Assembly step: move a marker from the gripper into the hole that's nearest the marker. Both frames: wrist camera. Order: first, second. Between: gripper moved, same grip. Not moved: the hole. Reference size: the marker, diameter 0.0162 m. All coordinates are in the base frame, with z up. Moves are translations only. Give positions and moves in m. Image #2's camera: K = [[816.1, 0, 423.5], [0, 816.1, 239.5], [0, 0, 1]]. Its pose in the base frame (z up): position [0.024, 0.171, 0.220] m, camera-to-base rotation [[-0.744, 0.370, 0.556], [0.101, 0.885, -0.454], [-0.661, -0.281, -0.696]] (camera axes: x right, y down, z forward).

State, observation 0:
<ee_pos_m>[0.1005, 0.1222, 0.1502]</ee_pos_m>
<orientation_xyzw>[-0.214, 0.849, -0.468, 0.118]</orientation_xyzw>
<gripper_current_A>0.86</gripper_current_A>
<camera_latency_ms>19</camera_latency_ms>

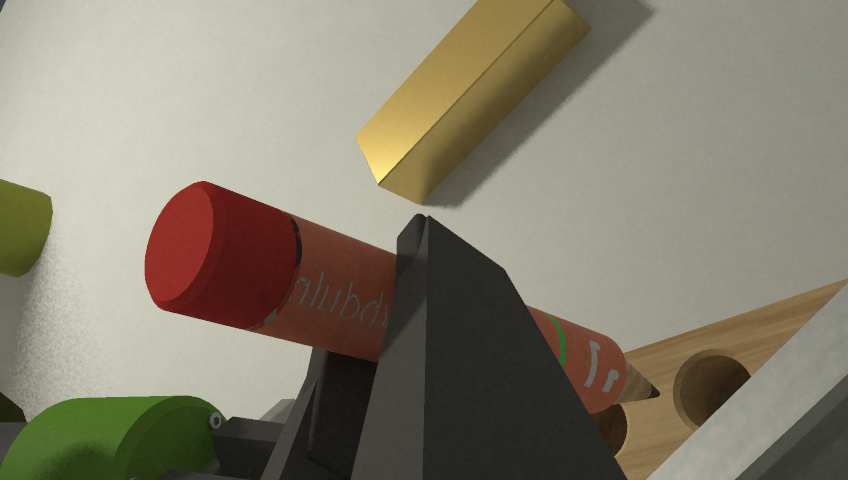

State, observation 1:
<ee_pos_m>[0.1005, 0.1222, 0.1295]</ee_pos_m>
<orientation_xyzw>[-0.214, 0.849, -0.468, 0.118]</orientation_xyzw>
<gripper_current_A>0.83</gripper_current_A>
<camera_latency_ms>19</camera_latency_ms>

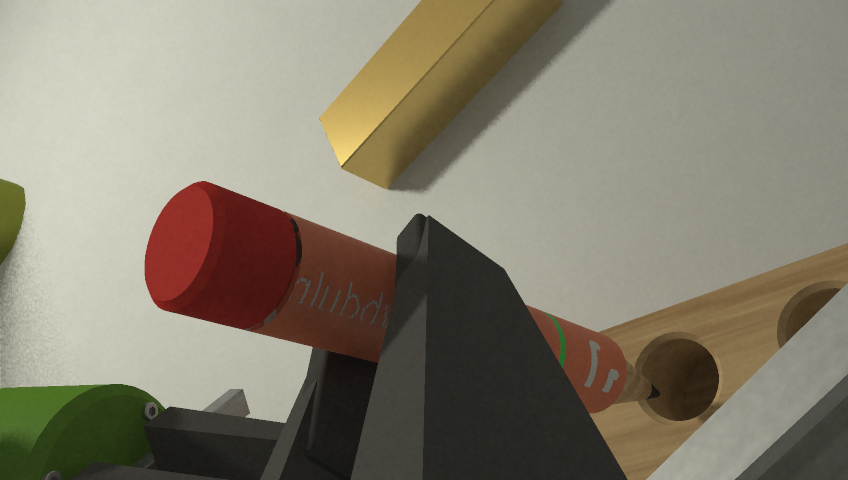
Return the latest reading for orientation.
[-0.214, 0.849, -0.468, 0.118]

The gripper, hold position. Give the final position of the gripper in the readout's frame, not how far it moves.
[0.1005, 0.1222, 0.1295]
